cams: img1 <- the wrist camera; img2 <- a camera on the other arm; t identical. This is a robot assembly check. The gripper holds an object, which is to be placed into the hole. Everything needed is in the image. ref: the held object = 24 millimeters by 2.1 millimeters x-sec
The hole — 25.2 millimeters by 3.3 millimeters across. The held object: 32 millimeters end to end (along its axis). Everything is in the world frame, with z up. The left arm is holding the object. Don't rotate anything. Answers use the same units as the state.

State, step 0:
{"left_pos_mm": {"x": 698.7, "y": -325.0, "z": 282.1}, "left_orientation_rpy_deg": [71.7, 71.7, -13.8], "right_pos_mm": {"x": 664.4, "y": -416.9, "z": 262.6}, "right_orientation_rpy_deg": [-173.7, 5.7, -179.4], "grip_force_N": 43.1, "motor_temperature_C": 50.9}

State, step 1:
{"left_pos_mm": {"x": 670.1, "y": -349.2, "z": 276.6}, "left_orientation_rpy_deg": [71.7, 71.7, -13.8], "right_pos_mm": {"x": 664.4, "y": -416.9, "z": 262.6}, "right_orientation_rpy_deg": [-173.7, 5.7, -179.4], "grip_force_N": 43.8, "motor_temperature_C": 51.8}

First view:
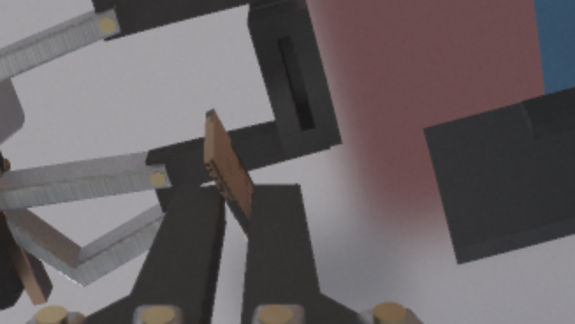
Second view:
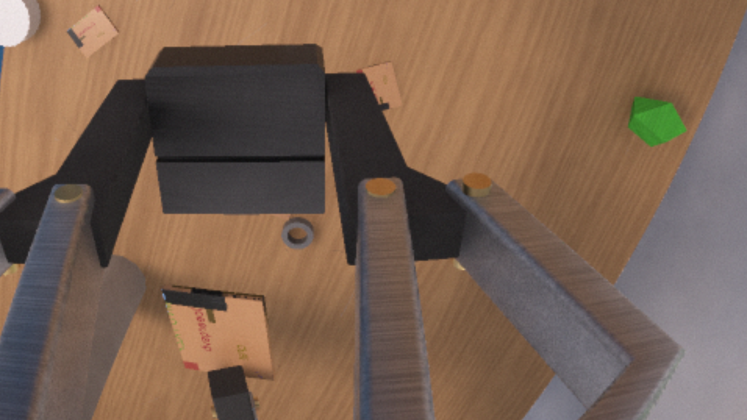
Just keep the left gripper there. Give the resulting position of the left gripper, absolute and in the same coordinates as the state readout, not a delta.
{"x": 670.1, "y": -349.2, "z": 276.6}
